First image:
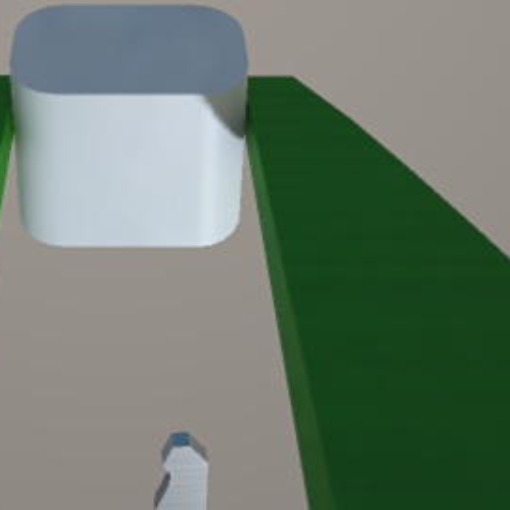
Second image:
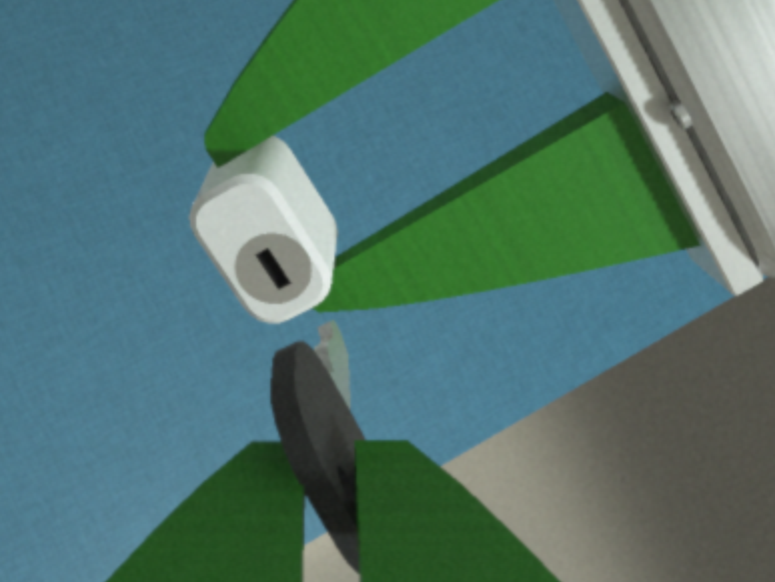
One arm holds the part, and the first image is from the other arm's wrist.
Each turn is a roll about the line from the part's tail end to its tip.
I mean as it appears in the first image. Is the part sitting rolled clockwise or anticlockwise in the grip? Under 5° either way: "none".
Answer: clockwise
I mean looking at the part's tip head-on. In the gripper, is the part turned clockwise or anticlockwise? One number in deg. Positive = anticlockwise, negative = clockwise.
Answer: -26
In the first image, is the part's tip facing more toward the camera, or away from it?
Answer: toward
